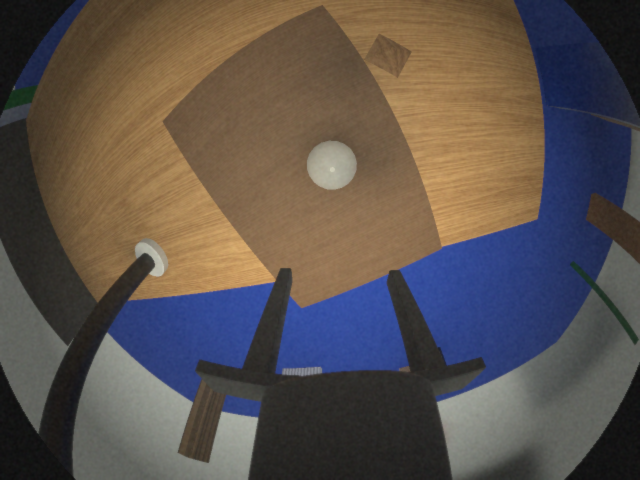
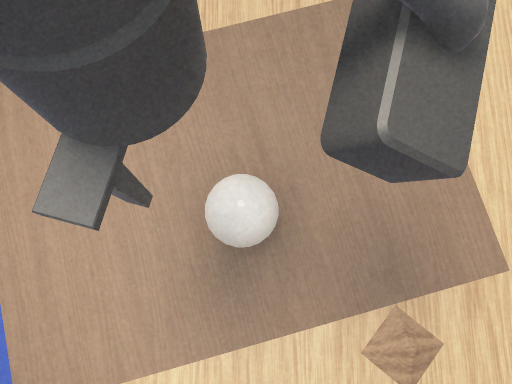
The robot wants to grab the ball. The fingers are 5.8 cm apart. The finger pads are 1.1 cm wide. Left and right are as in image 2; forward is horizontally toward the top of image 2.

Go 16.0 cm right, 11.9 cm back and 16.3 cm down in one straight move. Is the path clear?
Yes
